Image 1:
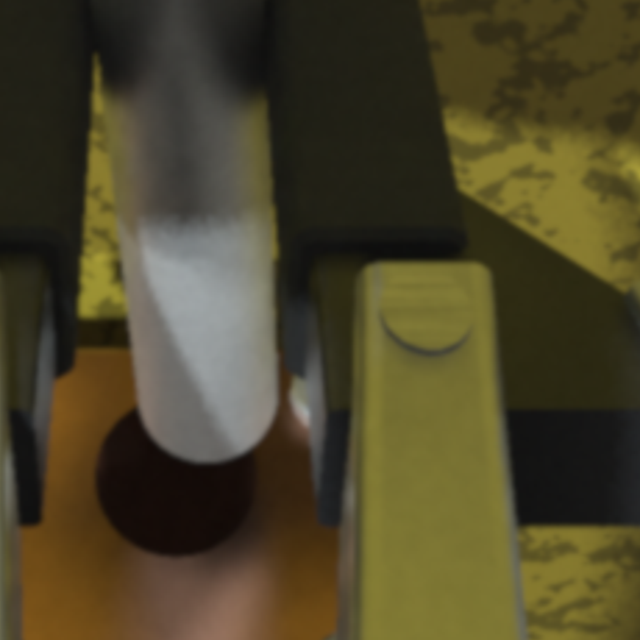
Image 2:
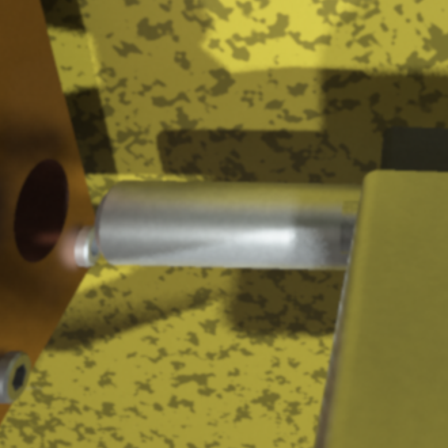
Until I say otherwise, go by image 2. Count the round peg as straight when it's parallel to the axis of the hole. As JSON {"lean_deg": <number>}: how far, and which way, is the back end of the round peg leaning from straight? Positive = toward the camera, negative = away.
{"lean_deg": 3}

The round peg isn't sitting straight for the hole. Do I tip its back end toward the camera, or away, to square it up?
Away

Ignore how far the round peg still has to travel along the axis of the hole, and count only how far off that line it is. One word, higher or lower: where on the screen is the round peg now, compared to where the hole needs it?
lower

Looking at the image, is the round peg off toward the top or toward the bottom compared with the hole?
It's off toward the bottom of the image.

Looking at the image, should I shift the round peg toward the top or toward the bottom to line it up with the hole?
Shift it toward the top of the image.

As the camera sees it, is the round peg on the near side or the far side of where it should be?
the far side

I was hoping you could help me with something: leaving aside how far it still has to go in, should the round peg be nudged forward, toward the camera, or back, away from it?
forward
